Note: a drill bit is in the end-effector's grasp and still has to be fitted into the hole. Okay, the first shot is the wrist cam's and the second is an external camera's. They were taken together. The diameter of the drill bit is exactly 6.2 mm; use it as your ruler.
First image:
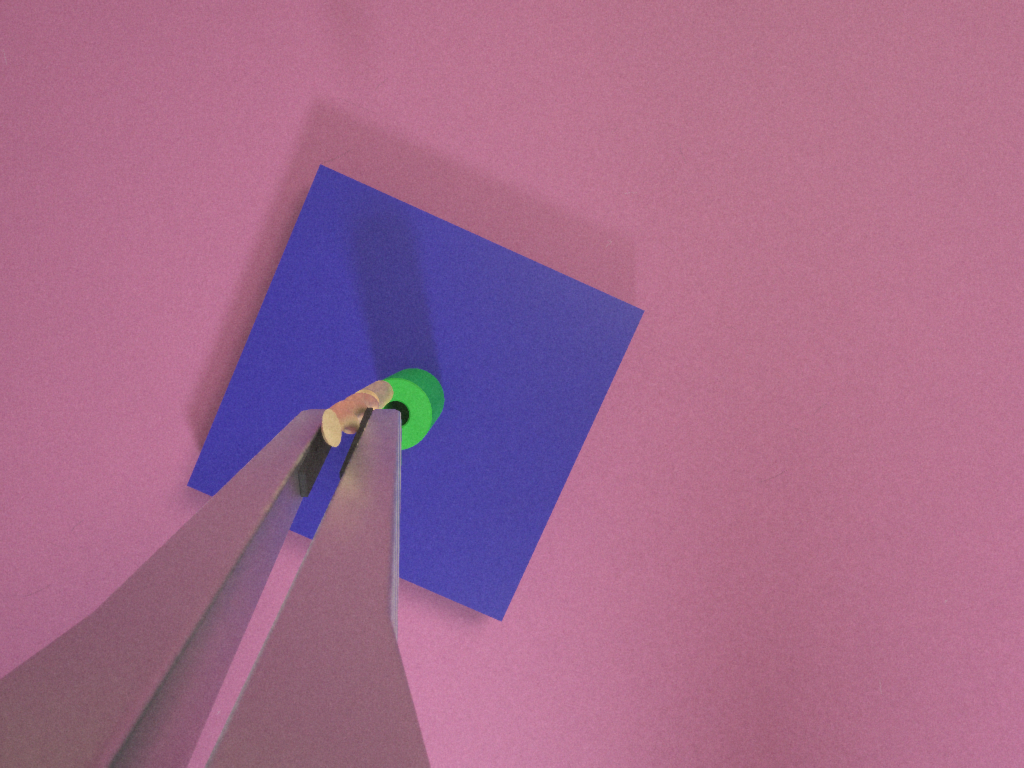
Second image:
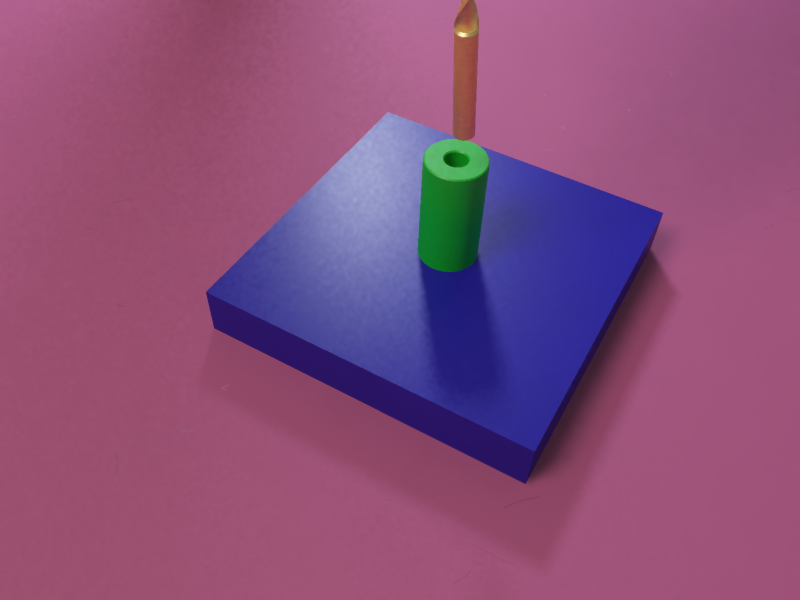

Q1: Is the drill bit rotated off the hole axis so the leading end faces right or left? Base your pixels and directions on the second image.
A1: right

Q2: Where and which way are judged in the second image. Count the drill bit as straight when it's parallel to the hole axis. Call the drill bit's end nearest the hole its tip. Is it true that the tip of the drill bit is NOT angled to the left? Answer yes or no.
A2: yes

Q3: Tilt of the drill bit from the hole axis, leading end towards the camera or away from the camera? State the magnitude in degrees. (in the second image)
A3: 1 degree away

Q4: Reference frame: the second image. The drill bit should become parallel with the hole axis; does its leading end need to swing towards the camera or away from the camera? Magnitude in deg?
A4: 1 degree towards

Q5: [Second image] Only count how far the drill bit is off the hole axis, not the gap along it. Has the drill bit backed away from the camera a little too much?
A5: No

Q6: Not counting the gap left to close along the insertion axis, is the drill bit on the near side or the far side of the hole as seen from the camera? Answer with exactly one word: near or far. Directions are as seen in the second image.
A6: near

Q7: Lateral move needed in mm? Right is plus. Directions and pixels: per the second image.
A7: -1.4 mm

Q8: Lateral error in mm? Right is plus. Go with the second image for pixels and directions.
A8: 1.4 mm
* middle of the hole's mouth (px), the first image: [395, 414]
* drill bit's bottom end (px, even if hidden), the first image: [381, 392]
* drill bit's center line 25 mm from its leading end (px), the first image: [369, 401]
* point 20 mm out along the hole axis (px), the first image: [383, 425]
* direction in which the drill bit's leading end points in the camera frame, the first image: [-0.06, -0.07, 1.00]
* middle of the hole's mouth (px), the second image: [456, 158]
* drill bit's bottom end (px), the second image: [463, 135]
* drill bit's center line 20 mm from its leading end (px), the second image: [465, 73]
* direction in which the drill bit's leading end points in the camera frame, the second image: [0.04, 0.65, 0.76]
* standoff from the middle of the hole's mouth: 0.0143 m
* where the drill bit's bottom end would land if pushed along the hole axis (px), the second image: [459, 175]
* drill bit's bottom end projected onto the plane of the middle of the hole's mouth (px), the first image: [390, 387]

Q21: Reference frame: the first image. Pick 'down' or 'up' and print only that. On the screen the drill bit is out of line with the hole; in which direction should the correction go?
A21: down

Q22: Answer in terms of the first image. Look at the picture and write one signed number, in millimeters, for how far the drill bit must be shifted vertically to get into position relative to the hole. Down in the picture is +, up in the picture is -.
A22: +7.5 mm
